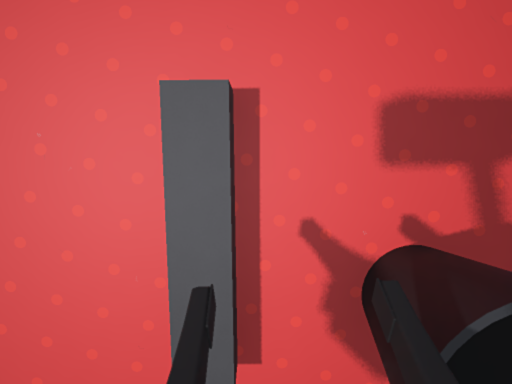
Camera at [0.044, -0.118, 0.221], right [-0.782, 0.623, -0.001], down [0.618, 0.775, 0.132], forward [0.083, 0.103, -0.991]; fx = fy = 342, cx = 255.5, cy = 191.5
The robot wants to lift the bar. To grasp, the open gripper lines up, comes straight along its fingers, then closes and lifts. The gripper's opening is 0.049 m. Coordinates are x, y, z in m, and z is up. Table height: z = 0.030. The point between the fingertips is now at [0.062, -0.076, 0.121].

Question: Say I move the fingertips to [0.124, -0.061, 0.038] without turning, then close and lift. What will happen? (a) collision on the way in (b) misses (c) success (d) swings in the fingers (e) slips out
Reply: c

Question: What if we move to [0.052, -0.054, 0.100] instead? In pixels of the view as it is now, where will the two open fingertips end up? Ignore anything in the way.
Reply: [280, 299] and [412, 294]

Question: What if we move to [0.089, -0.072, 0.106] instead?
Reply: [170, 330] and [306, 325]

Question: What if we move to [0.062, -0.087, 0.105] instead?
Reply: [199, 251] and [339, 246]

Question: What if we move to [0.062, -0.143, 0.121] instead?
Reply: [66, 122] and [236, 115]
